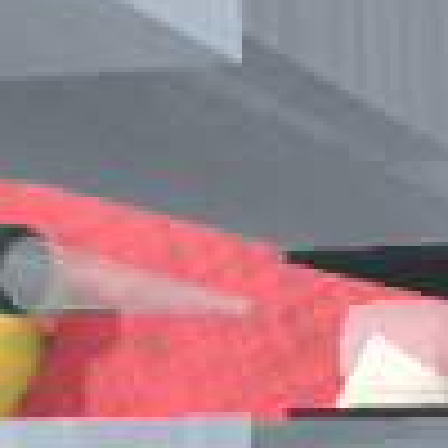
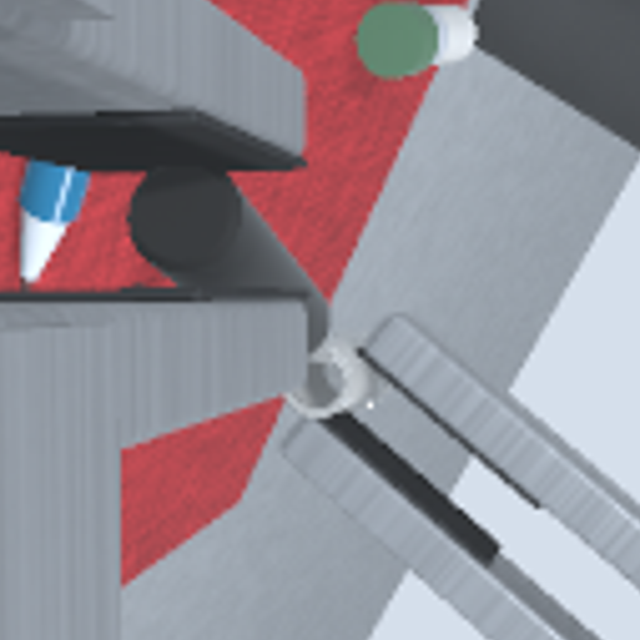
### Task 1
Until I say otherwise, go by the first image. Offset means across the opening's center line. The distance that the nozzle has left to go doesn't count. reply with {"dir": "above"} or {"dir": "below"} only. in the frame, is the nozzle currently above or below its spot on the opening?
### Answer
{"dir": "above"}
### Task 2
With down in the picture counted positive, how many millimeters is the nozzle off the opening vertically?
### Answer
-6.1 mm
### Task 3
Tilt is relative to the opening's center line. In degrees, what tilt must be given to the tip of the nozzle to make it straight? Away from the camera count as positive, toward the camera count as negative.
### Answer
+7°
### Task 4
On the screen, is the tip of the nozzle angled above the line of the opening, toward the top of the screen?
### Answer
No
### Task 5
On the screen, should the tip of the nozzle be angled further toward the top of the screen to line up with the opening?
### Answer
Yes
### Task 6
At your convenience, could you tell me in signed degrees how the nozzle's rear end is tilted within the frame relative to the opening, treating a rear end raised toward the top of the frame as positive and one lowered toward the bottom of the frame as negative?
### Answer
+9°
